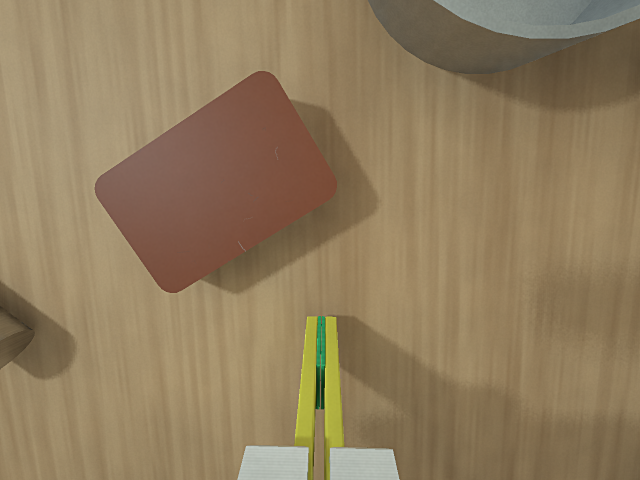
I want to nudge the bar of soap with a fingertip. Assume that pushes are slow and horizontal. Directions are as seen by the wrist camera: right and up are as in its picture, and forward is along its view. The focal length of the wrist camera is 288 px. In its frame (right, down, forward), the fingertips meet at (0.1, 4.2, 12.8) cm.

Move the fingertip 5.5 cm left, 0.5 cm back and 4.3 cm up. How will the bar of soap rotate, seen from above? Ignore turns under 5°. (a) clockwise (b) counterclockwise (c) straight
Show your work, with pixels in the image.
The push goes from (321, 335) to (193, 238).
In the image, it goes mostly left.
The center of mass is at (225, 189).
The push's line passes below the center of mass.
Pushing left, below the center of mass, turns it clockwise.
Answer: a

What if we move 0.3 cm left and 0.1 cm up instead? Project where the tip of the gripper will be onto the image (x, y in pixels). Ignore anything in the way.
(313, 333)
